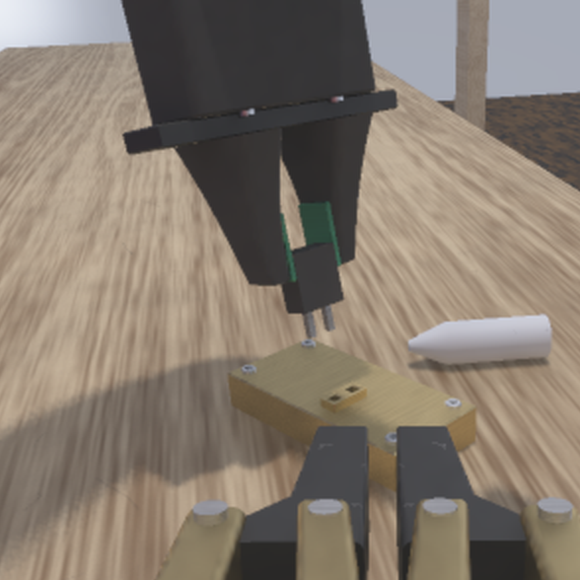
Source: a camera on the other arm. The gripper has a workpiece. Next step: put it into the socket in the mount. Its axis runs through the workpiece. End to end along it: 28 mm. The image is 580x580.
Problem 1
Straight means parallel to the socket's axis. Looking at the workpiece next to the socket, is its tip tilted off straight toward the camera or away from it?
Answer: Its tip is tilted off toward the camera.

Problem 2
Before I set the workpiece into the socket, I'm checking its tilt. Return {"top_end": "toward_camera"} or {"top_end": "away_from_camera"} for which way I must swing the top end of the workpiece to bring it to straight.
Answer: {"top_end": "toward_camera"}

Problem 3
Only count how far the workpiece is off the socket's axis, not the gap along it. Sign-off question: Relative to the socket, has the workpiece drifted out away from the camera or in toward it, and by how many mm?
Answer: Out away from the camera, 9.7 mm

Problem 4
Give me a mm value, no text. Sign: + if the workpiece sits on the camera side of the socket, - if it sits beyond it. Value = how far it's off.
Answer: -9.7

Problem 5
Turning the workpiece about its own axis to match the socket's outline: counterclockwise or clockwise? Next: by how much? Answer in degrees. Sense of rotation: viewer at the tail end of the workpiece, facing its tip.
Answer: Hard to tell from this view: somewhere between 13 degrees clockwise and 16 degrees counterclockwise. A closer look or another angle would help.

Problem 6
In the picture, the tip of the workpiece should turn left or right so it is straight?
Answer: left

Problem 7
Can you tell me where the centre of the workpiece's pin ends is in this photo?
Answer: (321, 333)

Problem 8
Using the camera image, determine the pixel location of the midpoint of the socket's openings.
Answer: (343, 392)

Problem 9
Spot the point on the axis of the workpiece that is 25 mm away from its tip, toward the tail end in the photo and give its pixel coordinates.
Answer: (305, 257)

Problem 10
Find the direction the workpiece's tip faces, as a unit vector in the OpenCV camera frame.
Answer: [0.17, 0.92, 0.35]

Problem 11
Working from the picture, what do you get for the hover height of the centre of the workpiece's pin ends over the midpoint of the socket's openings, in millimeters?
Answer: 17.2 mm

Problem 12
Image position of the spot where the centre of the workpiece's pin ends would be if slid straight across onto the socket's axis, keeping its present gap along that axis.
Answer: (340, 345)

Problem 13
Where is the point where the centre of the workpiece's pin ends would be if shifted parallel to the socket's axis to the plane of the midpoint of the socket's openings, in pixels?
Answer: (324, 380)

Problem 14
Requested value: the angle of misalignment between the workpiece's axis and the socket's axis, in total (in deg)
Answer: 13 degrees
